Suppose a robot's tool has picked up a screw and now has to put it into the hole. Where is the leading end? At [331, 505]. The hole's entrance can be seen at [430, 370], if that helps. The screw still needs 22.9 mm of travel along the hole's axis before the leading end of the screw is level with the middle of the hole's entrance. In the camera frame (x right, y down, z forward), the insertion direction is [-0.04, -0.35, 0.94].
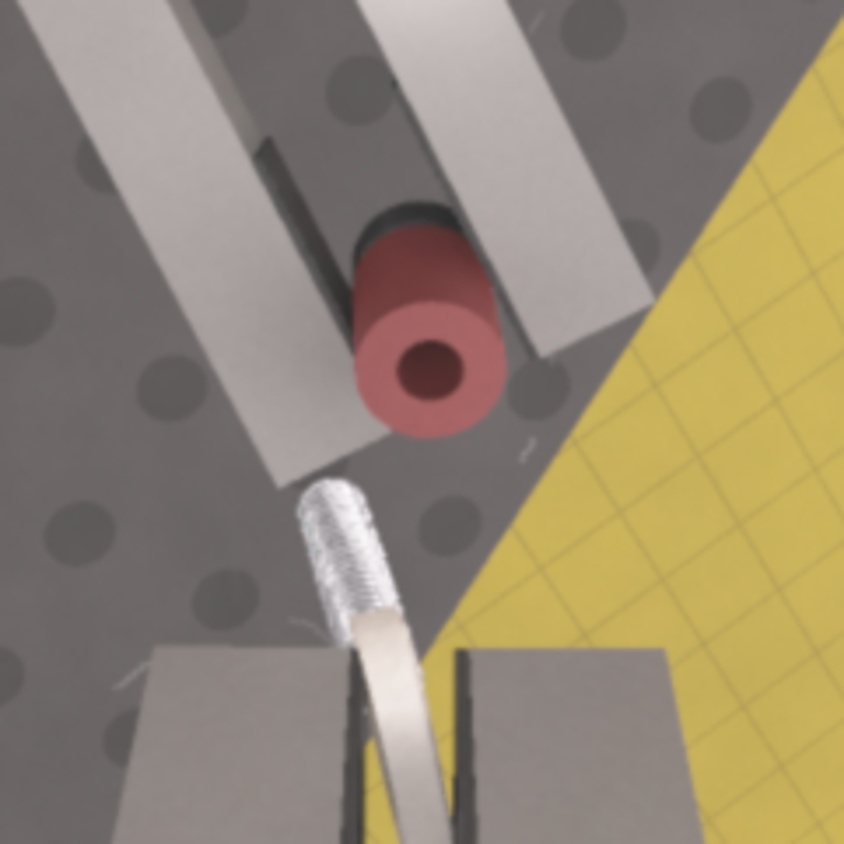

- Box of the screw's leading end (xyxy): [298, 477, 363, 533]
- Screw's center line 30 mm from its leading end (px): [410, 763]
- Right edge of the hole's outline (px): [464, 368]
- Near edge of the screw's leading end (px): [329, 477]
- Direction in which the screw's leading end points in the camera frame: [-0.20, -0.34, 0.92]
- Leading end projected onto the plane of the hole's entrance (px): [330, 364]
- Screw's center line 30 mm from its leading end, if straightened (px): [331, 771]

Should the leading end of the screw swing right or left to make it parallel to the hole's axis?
Right

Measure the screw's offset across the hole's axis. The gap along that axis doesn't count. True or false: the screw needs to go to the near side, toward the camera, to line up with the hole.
False

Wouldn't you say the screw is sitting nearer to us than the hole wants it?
Yes
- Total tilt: 9°
